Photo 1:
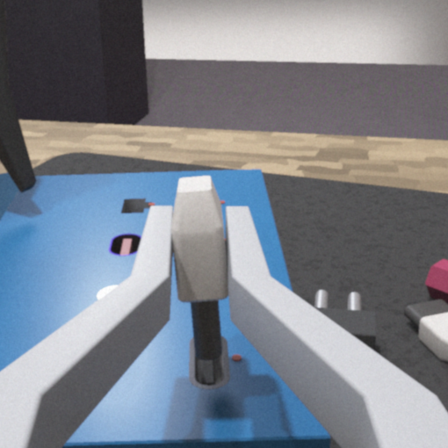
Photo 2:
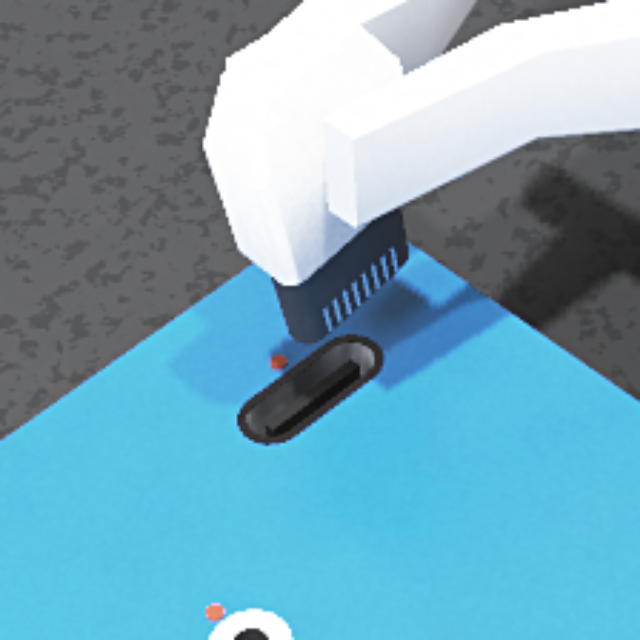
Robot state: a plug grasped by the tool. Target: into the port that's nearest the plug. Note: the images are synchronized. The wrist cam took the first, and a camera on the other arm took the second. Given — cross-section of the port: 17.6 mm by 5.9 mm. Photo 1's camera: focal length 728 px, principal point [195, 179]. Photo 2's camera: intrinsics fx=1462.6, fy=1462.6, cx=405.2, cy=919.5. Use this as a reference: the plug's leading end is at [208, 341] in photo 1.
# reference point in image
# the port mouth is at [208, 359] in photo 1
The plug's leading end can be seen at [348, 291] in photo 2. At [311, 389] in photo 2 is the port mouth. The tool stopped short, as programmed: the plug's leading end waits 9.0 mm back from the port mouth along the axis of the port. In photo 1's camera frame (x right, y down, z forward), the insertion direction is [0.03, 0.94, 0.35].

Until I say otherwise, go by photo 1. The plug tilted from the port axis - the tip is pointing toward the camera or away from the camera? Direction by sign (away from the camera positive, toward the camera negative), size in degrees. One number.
-8
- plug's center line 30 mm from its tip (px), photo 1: [195, 189]

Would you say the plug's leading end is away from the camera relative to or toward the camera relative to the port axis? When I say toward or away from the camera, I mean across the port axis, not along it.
toward
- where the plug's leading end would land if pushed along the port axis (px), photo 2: [357, 354]
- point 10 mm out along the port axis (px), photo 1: [207, 317]
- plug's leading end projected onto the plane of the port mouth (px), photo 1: [209, 380]
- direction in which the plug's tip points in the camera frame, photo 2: [0.14, 0.29, 0.95]
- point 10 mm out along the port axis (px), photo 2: [299, 319]
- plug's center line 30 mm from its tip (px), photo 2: [290, 61]

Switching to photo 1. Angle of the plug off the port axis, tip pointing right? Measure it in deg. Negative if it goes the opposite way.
3

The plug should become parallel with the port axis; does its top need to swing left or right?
right

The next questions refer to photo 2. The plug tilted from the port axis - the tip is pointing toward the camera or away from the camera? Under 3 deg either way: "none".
away

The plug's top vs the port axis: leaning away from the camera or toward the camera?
toward
